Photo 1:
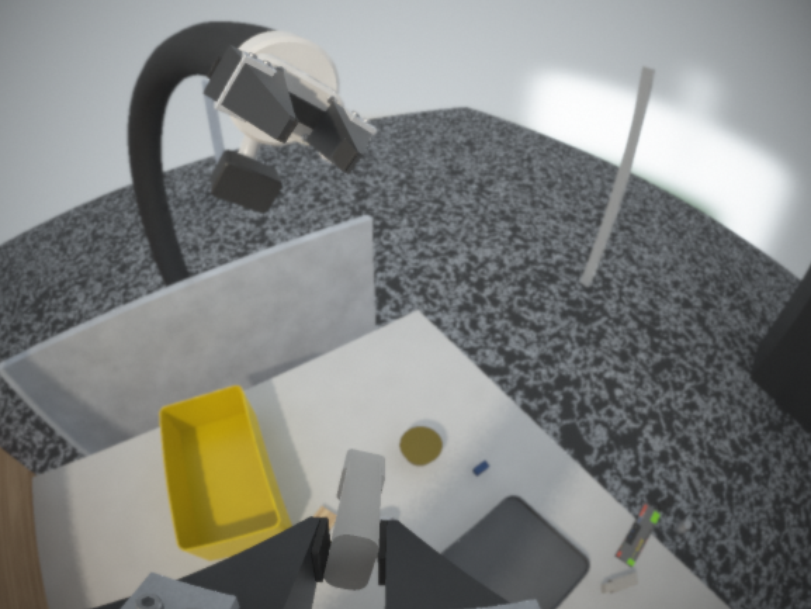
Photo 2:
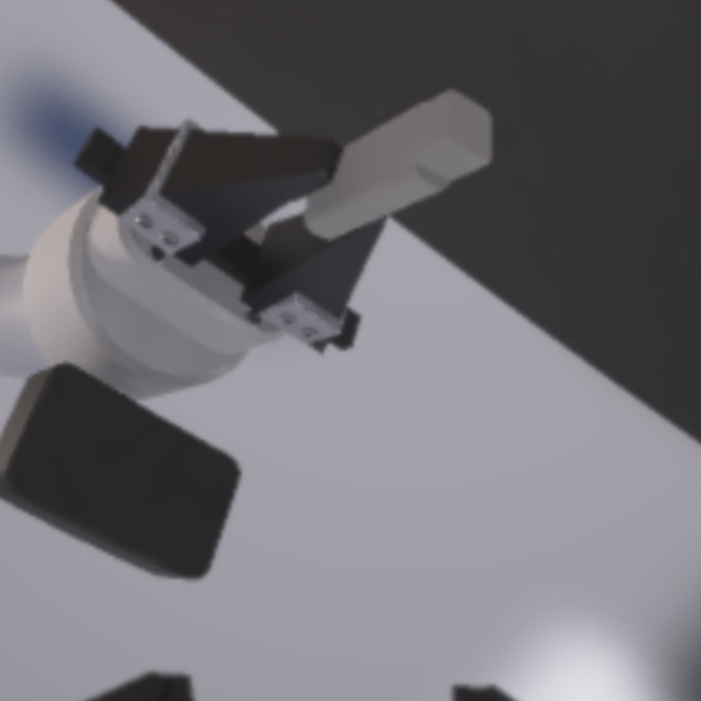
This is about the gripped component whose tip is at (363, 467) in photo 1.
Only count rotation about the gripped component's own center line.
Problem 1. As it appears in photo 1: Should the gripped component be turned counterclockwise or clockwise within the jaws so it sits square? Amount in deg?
Counterclockwise, 13 degrees

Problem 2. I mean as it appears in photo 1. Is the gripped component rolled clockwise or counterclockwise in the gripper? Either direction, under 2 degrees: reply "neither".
Clockwise

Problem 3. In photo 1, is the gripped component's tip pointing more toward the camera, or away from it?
Away
